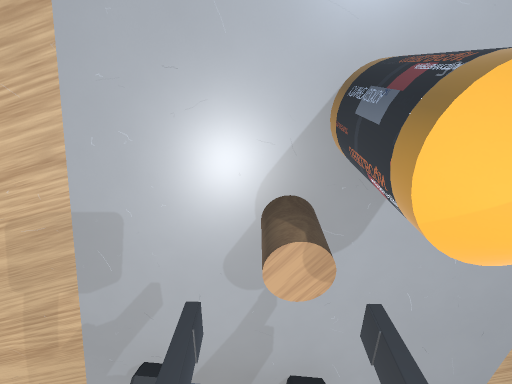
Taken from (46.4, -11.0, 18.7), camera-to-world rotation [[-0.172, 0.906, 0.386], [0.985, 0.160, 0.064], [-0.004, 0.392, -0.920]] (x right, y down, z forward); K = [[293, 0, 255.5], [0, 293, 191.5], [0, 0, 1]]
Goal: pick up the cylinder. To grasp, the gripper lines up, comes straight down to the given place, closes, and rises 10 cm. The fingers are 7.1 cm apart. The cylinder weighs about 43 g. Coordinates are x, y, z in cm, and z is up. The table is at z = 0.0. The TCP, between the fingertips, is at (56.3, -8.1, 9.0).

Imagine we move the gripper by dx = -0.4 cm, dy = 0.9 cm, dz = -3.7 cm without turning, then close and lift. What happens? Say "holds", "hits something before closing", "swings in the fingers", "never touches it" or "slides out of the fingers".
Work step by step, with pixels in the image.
Open fingertips: (230, 261) and (358, 263)
Their height above the table: 5.2 cm
Way in: clear.
The fingers overlap it by 0.7 cm from their tips.
Width at the pads: 3.9 cm
Once gripped, the pads press on it head-on.
Weight: about 43 g
Center of mass: (293, 242), 0.2 cm horizontally from the middle of where it's gripped
The pads can hold that.
Answer: holds
